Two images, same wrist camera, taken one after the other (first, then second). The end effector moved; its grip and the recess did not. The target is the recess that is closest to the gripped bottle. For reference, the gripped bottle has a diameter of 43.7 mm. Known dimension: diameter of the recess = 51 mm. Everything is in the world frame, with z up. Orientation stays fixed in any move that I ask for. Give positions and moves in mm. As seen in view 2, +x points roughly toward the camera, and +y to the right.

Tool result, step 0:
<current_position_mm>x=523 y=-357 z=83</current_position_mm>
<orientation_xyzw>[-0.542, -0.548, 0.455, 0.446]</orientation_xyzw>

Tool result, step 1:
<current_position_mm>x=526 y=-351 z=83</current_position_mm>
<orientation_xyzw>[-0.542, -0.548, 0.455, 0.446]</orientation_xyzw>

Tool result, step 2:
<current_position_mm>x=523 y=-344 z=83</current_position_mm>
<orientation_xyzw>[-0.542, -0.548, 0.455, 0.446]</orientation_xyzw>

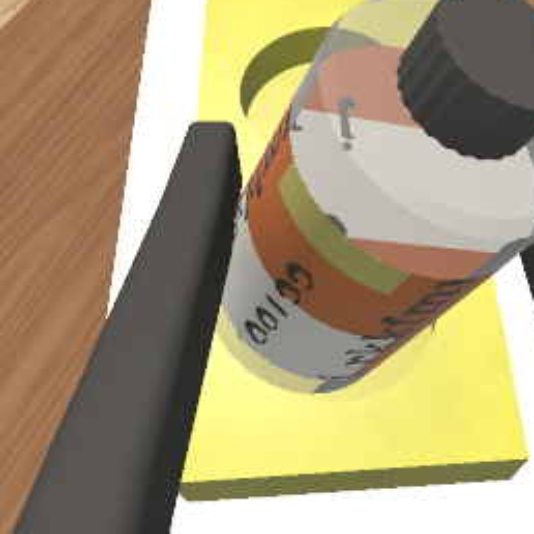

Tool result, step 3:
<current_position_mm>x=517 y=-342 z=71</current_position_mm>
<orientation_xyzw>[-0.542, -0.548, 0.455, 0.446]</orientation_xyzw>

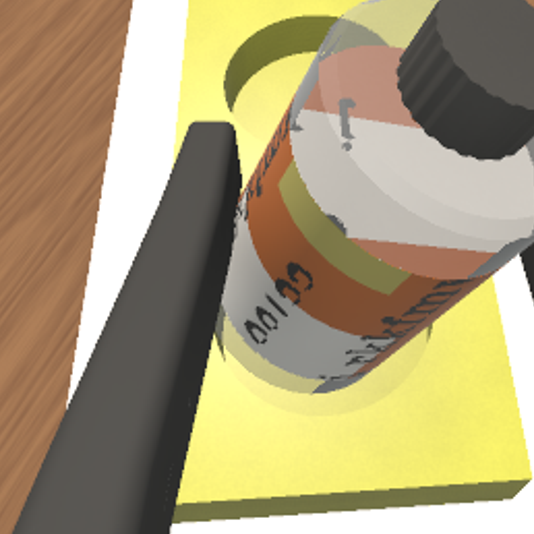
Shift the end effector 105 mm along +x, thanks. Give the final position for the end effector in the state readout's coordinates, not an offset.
x=622 y=-342 z=71
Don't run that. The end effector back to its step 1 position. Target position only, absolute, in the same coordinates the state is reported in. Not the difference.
x=526 y=-351 z=83
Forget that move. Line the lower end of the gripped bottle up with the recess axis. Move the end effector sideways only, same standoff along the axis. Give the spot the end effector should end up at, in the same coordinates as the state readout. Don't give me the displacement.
x=515 y=-338 z=71
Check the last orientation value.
[-0.542, -0.548, 0.455, 0.446]
